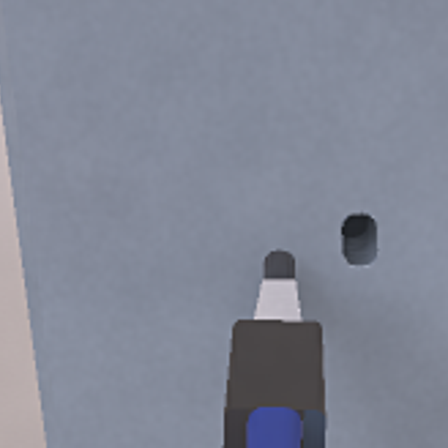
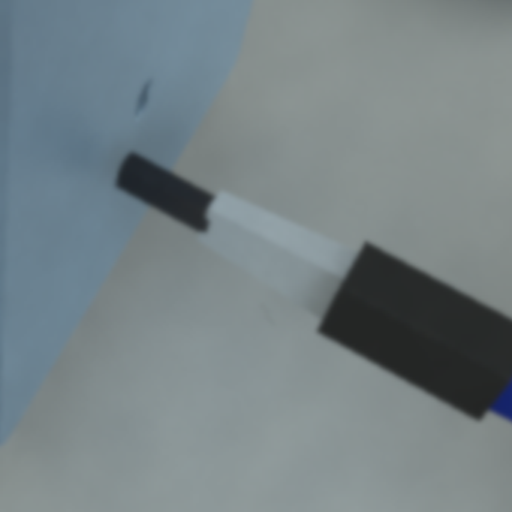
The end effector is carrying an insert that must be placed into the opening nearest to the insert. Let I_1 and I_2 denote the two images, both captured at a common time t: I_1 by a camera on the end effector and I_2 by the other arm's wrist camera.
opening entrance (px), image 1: (359, 240)
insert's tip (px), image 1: (279, 274)
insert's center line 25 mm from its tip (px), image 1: (275, 408)
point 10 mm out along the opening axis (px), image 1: (372, 280)
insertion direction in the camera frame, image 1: [-0.04, -0.37, 0.93]
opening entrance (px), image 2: (143, 99)
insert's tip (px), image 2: (123, 168)
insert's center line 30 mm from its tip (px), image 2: (463, 353)
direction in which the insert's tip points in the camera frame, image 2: [-0.85, -0.47, 0.22]
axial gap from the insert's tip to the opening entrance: 1.3 mm
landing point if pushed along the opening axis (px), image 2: (108, 161)
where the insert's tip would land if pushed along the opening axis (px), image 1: (278, 268)
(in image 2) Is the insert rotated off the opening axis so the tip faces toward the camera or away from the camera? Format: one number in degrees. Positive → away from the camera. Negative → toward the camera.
0.6
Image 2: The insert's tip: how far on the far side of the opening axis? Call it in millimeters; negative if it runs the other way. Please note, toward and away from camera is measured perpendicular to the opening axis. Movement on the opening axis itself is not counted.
-2.1
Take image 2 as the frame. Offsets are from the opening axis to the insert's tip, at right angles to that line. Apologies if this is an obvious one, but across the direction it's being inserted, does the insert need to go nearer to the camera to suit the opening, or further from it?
further
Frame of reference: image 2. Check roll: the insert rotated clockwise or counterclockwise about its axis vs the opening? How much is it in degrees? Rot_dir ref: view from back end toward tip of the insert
clockwise, 5.3°
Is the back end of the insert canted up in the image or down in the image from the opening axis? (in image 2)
down
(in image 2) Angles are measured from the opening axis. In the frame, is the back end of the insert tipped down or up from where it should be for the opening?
down
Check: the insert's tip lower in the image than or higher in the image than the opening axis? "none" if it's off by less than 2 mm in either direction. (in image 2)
lower
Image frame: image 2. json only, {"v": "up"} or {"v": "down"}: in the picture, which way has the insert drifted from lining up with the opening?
{"v": "down"}
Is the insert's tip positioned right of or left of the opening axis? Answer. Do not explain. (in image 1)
left
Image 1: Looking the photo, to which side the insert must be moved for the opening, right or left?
Right
